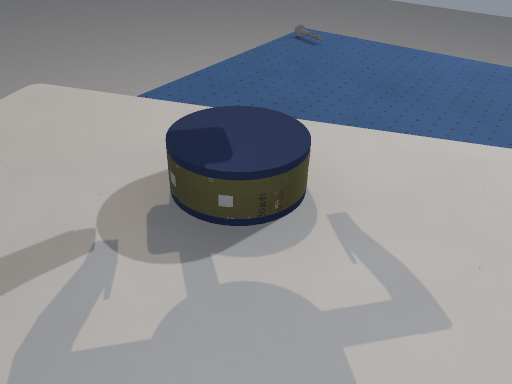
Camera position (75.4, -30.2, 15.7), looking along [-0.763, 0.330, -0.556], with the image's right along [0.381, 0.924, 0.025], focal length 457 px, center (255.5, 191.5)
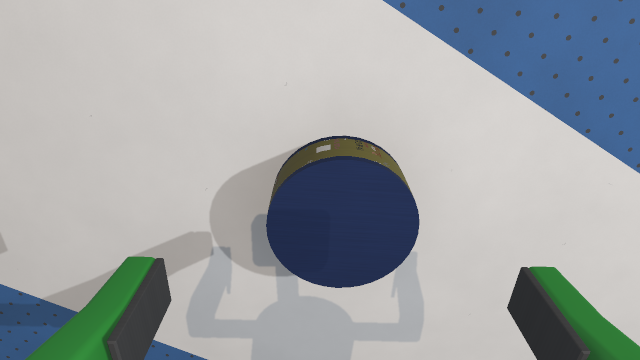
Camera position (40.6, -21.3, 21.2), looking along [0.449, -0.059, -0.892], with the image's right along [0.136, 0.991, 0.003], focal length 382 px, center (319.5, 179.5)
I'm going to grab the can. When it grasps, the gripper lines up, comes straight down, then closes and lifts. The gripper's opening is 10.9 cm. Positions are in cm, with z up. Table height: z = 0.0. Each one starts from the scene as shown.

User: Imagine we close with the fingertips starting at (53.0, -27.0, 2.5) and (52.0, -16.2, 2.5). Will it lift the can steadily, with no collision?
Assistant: Yes.

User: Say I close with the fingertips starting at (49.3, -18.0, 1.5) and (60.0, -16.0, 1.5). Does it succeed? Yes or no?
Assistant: No

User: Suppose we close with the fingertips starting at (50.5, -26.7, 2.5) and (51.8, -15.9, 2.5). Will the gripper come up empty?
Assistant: No

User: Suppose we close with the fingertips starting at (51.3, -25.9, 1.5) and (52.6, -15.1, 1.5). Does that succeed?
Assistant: Yes.

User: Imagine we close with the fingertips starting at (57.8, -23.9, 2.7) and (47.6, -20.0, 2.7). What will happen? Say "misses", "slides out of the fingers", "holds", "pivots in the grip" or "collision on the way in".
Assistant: holds

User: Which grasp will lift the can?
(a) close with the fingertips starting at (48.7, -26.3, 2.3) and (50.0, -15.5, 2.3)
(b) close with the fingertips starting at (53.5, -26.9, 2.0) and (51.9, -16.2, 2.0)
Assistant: (b)

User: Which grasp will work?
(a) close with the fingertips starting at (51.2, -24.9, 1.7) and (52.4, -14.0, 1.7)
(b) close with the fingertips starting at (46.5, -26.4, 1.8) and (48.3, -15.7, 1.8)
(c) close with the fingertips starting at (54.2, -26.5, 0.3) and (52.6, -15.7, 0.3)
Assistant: (c)
